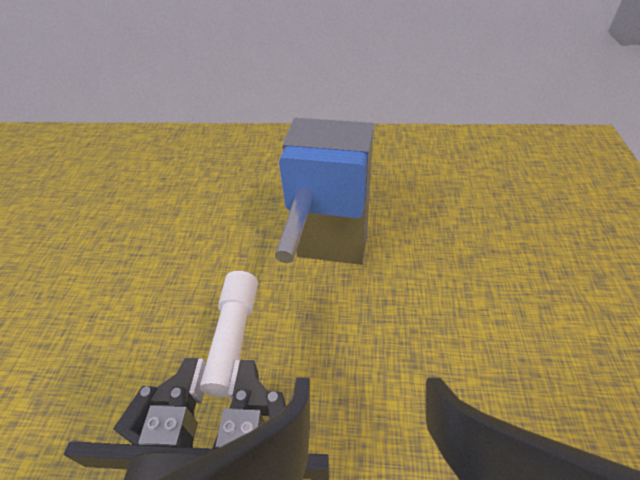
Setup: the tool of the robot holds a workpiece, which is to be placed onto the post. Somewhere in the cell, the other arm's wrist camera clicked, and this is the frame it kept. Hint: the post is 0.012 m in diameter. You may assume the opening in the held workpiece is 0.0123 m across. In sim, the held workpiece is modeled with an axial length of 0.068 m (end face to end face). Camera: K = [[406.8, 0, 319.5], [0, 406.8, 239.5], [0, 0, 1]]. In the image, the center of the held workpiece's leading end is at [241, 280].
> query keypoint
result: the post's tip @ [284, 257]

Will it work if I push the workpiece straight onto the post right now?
No. Swing the workpiece's back end 7 degrees to the left and 3 degrees away from the viewer, pivoting on its leading end. Move the workpiece 19.4 mm to the right and 15.1 mm toward the viewer. Then slide it straight on.
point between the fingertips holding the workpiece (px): [222, 365]
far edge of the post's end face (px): [281, 262]
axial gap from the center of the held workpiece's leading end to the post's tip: 16.3 mm
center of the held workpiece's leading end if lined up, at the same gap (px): [277, 278]
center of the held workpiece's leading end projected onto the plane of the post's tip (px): [249, 260]
